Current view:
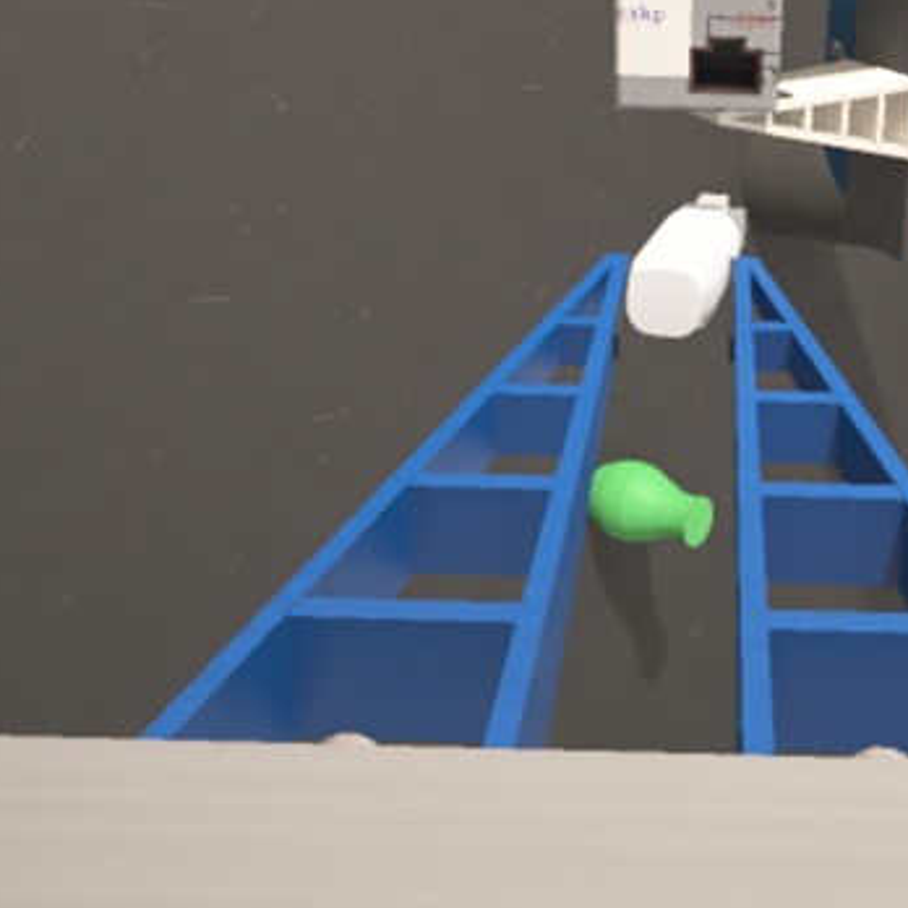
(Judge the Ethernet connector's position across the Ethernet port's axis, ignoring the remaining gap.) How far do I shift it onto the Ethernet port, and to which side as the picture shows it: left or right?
1.4 mm to the right
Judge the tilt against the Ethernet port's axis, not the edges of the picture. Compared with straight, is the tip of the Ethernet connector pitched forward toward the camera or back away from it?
The tip is pitched back away from the camera.
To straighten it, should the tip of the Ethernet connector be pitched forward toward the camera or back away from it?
The tip should be pitched forward toward the camera.
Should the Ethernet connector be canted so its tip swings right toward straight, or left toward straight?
Left
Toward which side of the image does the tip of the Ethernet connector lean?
Right
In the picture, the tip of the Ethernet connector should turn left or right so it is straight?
left
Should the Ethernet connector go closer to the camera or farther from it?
Closer
